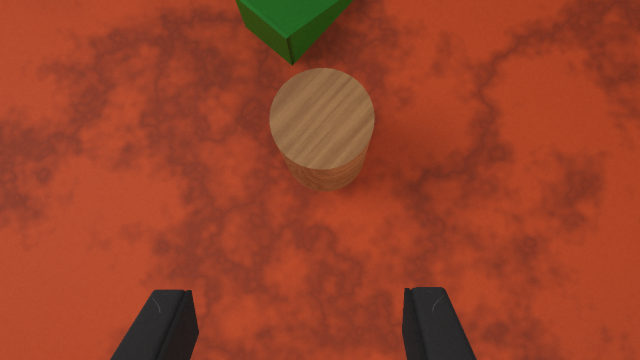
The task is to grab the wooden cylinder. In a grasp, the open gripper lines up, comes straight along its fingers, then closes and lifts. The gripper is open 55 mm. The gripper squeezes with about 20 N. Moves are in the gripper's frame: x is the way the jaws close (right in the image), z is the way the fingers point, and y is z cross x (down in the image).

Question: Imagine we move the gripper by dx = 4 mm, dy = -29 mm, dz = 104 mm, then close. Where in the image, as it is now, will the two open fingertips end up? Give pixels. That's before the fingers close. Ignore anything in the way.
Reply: (256, 97) and (382, 95)

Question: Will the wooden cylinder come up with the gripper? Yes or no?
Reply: Yes
